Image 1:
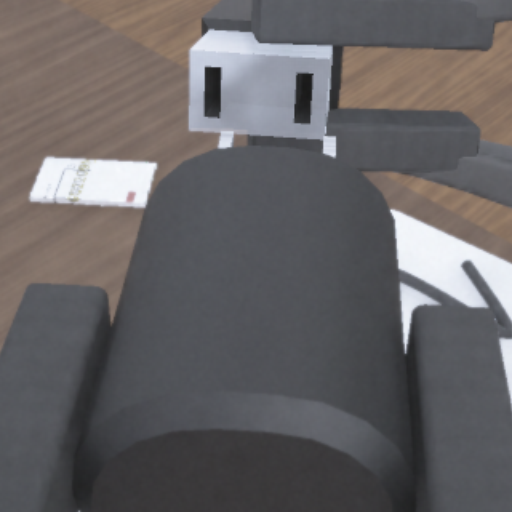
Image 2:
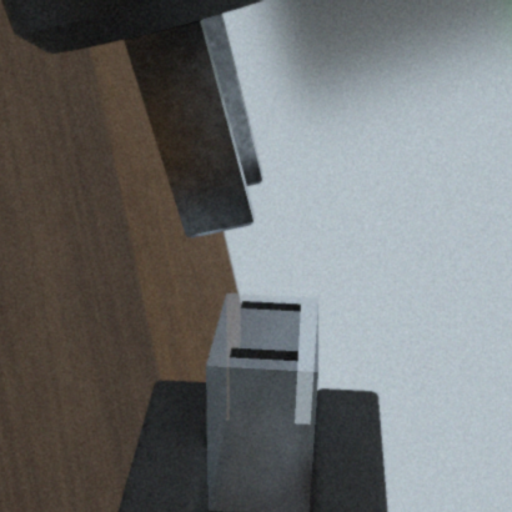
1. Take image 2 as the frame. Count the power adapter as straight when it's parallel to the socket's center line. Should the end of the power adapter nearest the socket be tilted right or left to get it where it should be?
left
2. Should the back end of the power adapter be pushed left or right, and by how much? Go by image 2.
Right, 16°
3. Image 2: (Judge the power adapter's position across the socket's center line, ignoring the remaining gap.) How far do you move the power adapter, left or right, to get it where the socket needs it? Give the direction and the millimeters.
4.3 mm right
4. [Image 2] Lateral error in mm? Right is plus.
-4.3 mm
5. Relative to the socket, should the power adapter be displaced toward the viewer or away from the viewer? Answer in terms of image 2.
Away from the viewer
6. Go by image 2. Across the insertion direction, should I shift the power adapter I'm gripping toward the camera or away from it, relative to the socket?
I should shift it away from the camera.
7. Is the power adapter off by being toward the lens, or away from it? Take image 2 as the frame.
Toward the lens, 3.9 mm.
